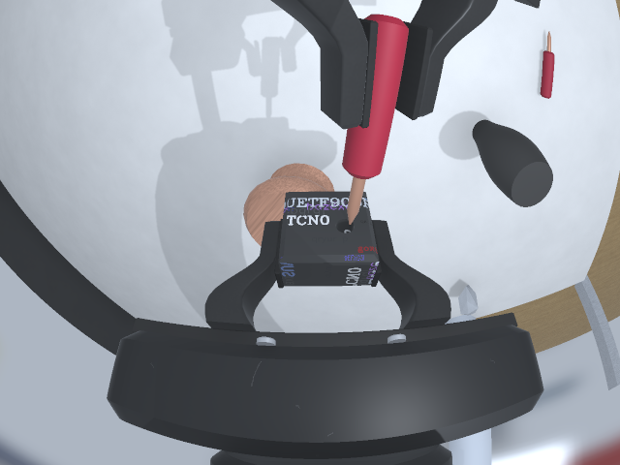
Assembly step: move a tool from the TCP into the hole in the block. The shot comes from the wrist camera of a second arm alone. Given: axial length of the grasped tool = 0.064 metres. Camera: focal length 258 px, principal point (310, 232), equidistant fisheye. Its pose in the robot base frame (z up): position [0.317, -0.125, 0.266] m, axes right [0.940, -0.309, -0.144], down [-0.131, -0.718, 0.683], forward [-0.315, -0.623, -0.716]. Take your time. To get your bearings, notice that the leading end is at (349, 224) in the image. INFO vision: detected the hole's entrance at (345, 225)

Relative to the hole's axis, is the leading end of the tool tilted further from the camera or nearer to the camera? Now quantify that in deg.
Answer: nearer, 11°

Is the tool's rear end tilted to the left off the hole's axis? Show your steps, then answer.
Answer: Leading end at (349, 224)
50 mm back along its center line: (378, 69)
If it were straight, that would be at (366, 73)
The difference has a component of 13.5 px to the right
At about 4.29 px/mm, that's 13.5 / 4.29 = 3.1 mm
Its rear end leans asin(3.1 / 50) = 4° that way, so its leading end points to the left
Answer: no

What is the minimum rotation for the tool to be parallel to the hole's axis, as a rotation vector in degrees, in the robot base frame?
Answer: [10, -4, 4]

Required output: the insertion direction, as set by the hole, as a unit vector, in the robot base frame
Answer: [-0.30, -0.94, -0.13]

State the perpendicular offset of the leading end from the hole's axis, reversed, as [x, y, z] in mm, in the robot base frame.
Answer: [-1.5, 0.4, 0.5]

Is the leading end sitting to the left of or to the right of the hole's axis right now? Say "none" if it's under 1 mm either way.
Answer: right

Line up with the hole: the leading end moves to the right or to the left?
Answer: left

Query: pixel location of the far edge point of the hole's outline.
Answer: (346, 218)

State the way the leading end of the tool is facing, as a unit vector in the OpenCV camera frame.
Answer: [-0.07, 0.75, 0.66]

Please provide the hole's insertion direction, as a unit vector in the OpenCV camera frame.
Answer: [0.03, 0.63, 0.78]

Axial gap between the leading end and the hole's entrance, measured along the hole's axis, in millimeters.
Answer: 0.4 mm

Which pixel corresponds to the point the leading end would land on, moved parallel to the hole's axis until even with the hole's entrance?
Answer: (349, 225)
